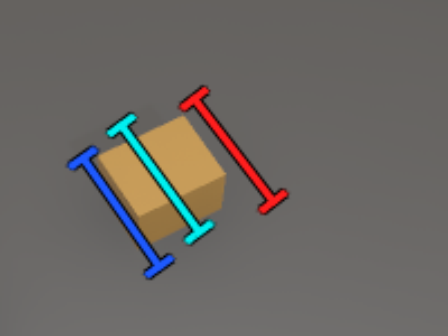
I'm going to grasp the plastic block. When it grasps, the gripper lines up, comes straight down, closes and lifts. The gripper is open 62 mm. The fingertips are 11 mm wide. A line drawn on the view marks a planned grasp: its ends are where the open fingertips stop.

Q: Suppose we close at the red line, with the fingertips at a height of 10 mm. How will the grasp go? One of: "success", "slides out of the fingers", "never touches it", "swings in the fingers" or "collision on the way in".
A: never touches it
